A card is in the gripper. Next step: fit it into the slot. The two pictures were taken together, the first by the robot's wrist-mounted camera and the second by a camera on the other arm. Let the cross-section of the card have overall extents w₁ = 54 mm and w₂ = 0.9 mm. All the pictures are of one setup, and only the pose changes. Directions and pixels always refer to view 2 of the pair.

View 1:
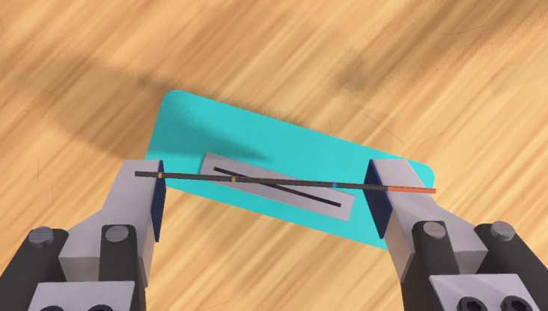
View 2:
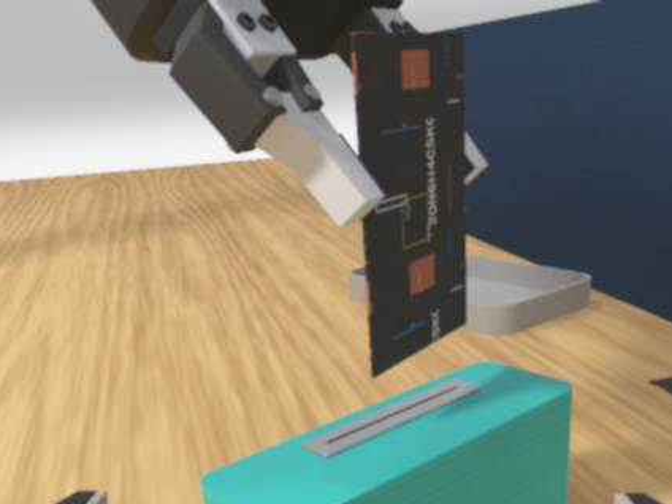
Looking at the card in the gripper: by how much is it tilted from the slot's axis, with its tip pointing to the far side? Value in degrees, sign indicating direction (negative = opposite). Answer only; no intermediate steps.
+0.3

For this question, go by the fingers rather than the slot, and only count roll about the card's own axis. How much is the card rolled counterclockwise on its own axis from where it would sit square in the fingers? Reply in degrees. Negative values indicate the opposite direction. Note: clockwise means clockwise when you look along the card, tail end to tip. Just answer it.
-3.7

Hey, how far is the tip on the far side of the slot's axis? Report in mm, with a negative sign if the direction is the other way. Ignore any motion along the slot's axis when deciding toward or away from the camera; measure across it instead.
+8

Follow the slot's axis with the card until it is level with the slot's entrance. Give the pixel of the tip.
(424, 401)

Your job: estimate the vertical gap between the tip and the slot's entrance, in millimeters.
17 mm

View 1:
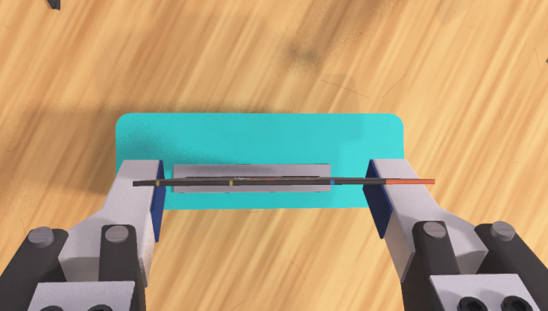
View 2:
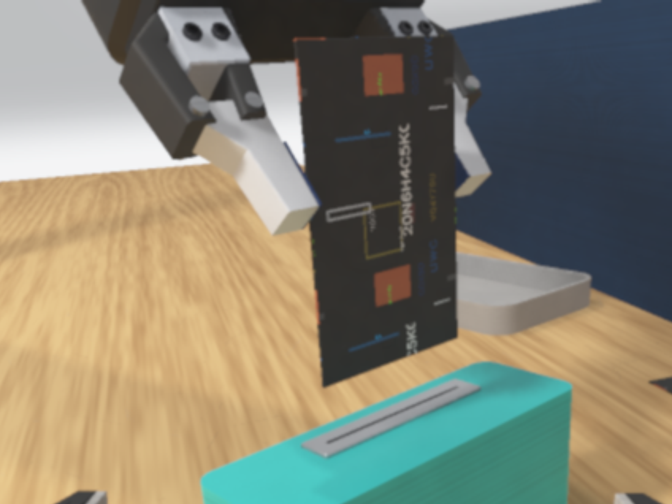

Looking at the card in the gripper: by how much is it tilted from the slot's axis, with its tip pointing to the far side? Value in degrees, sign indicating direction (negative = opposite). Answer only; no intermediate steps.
0.0

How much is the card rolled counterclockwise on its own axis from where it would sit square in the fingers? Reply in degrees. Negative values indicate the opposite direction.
0.0

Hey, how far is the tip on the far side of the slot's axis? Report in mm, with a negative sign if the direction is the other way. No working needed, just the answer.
0

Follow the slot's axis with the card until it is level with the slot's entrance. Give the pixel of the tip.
(397, 412)

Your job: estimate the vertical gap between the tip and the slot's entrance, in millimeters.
16 mm

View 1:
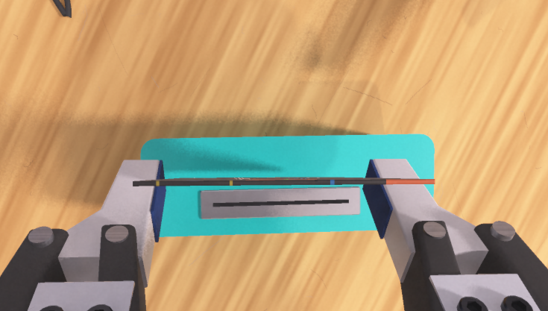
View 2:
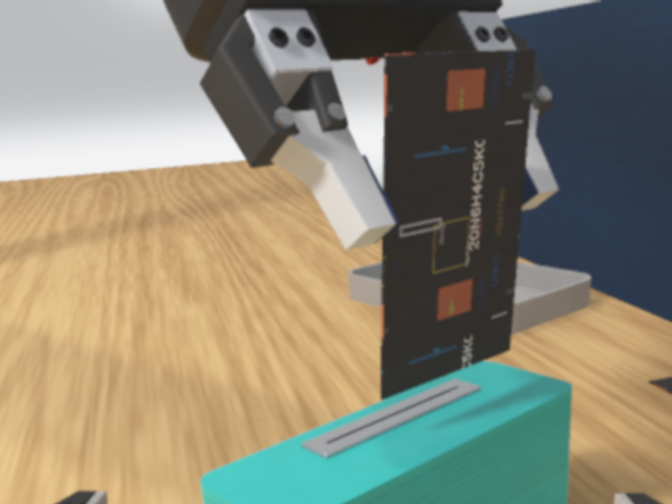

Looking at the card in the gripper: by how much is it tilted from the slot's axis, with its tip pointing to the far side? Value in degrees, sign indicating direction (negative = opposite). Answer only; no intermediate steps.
+2.9

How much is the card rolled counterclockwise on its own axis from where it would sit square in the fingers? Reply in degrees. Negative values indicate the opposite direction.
0.0

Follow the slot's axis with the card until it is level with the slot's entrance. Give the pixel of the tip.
(450, 411)

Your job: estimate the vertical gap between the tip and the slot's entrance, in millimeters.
12 mm

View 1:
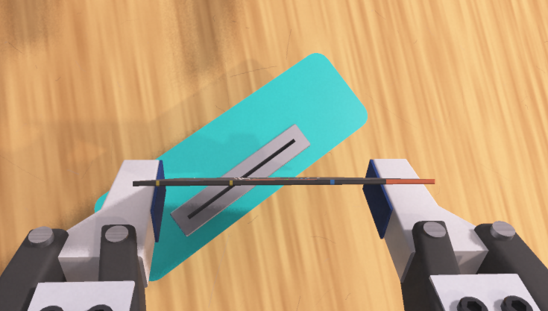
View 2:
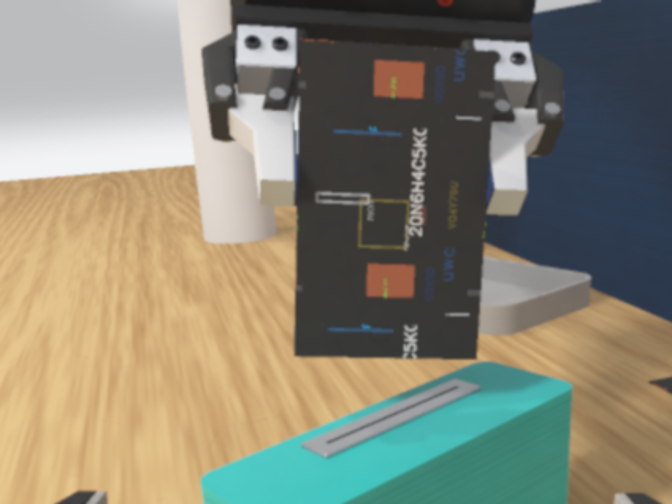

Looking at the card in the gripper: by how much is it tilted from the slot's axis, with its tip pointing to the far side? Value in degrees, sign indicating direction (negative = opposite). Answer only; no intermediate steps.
-10.6

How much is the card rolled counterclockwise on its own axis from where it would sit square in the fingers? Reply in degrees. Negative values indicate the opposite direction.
0.0

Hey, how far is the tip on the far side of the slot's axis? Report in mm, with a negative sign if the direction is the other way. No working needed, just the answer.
+3

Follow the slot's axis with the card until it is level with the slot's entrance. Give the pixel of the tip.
(388, 409)

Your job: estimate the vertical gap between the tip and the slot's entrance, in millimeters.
16 mm

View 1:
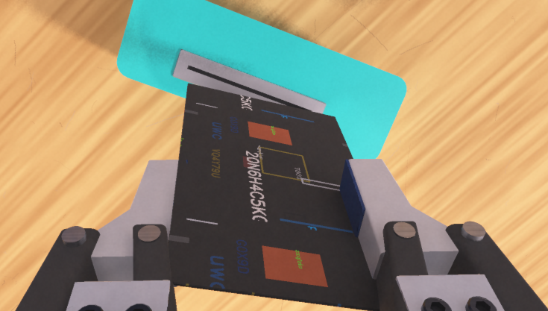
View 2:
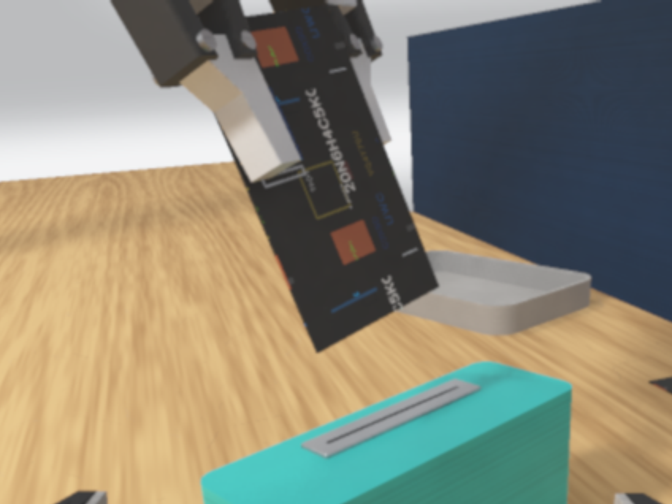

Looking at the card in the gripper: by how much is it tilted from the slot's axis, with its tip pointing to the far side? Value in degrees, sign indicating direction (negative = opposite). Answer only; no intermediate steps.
-9.7

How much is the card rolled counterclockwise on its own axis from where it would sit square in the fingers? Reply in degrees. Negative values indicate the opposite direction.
-14.2

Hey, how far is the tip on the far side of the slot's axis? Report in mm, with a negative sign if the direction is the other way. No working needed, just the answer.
-2

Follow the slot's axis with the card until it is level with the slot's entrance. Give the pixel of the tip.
(387, 415)

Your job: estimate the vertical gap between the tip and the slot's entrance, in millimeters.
30 mm

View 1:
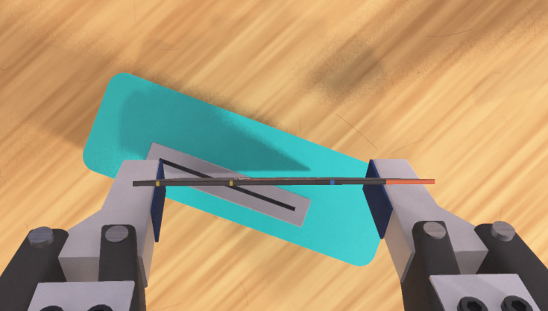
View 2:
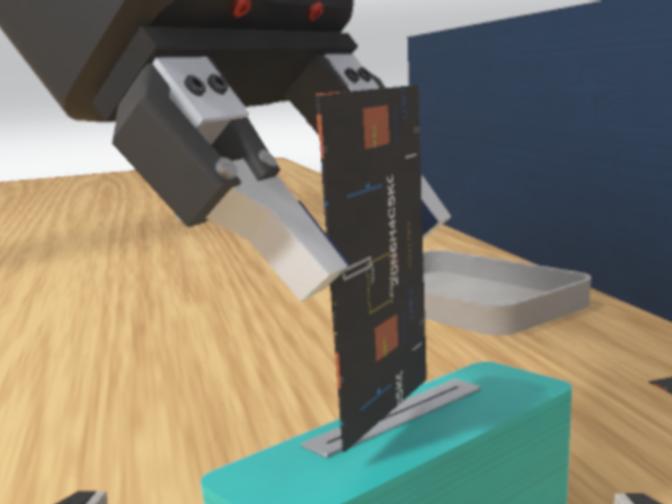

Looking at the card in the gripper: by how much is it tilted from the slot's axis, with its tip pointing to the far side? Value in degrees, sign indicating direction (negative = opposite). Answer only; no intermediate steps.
0.0

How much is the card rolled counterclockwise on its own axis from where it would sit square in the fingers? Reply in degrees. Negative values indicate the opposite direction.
0.0

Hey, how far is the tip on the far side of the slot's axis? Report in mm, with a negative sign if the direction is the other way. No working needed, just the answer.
-10

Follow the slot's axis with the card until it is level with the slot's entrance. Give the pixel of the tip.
(389, 427)

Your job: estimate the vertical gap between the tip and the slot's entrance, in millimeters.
4 mm
